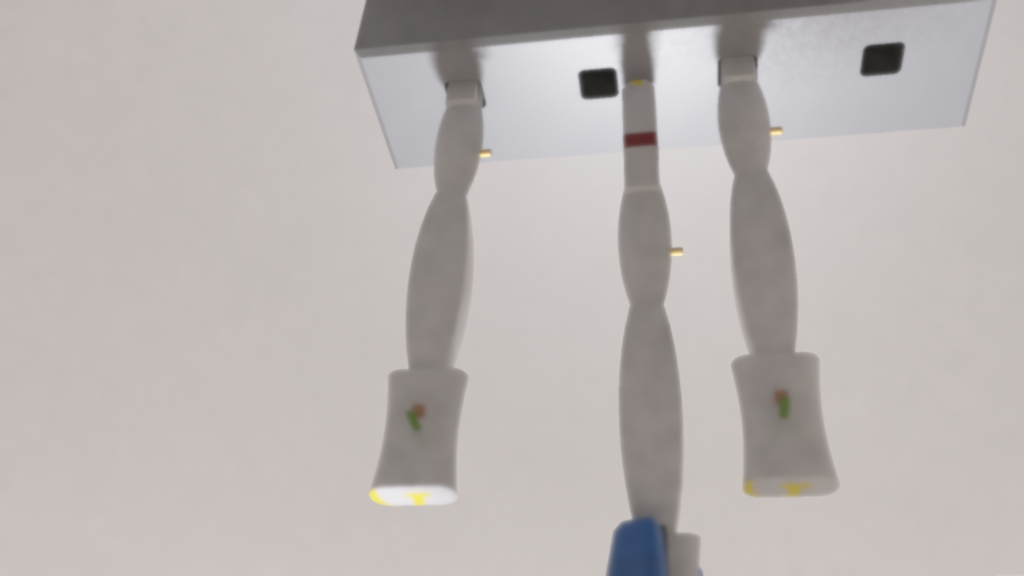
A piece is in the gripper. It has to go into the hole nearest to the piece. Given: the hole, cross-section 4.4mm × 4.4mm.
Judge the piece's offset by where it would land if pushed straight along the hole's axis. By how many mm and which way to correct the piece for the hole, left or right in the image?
5.0 mm left
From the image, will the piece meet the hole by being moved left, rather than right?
Yes
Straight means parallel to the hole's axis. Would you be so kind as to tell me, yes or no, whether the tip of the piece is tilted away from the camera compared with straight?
No
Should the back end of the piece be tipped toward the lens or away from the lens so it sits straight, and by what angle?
Toward the lens, 6°
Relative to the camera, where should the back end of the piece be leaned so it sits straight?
Toward the camera
